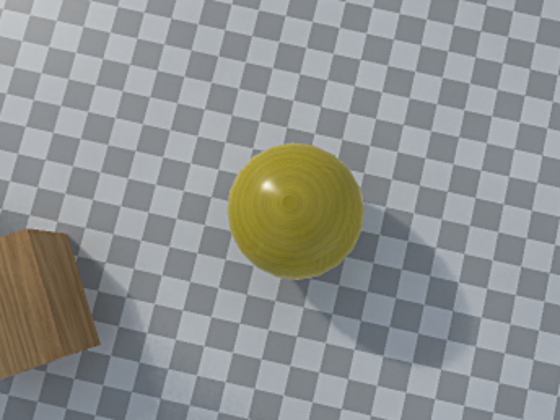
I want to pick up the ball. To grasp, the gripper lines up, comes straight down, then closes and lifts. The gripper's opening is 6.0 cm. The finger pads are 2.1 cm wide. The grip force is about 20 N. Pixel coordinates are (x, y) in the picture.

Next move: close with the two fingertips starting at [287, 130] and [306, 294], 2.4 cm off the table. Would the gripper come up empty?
No
